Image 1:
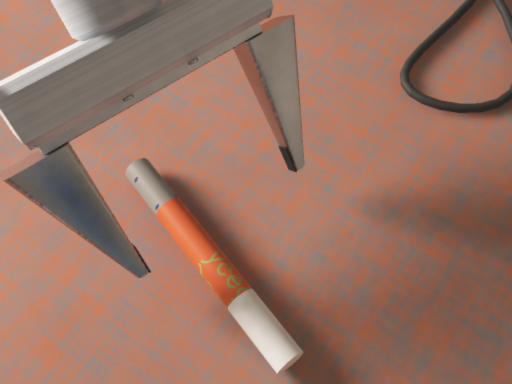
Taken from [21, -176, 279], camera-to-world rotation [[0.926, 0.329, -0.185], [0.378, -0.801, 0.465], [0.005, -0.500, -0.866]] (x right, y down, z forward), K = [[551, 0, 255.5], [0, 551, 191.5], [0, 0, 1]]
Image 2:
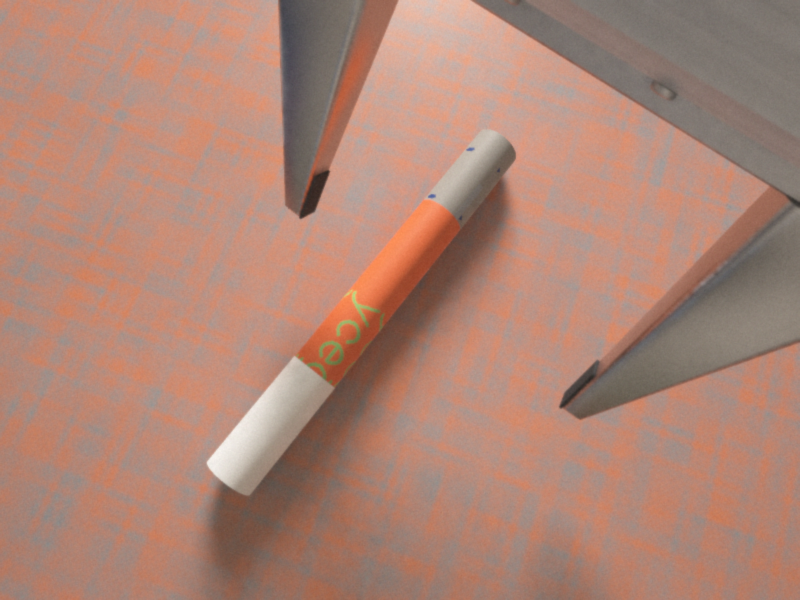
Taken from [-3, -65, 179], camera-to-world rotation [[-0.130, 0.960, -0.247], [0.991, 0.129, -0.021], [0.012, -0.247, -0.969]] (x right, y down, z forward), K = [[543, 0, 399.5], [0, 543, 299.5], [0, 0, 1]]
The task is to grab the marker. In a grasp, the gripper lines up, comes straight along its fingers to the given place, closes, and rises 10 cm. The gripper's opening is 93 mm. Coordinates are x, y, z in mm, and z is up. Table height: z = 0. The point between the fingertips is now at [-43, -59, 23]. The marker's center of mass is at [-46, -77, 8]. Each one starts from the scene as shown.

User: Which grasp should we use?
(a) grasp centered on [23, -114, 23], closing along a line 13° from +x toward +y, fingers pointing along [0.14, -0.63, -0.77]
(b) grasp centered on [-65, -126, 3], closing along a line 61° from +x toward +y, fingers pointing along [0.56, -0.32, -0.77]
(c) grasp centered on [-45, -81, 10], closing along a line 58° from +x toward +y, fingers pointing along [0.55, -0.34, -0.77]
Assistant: (c)

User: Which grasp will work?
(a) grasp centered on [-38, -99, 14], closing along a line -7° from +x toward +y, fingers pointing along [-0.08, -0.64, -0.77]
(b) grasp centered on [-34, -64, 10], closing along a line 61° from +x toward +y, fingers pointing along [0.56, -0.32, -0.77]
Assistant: (b)

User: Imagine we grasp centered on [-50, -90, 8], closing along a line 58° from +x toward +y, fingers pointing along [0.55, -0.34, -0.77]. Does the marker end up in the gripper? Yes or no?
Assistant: Yes

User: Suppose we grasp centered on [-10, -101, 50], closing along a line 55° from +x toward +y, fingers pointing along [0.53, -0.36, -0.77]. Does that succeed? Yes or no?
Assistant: No

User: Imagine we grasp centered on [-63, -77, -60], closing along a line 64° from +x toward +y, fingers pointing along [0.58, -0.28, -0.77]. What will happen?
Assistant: A finger hits the table on the way in.

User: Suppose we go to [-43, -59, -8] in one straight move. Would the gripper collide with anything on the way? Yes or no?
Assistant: Yes

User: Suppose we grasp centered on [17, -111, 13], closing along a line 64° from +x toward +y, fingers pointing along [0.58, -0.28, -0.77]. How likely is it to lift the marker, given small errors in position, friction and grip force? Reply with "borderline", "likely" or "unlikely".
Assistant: borderline
